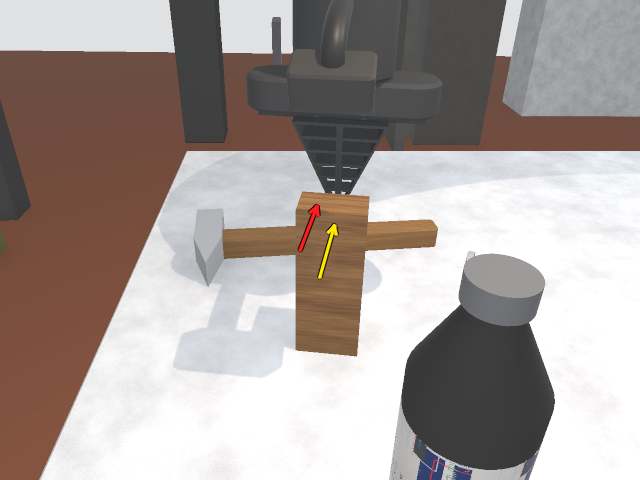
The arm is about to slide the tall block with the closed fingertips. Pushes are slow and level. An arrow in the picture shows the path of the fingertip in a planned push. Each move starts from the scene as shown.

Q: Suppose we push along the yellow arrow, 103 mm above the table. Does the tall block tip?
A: Yes

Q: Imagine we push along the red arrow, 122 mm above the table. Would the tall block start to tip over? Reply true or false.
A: true
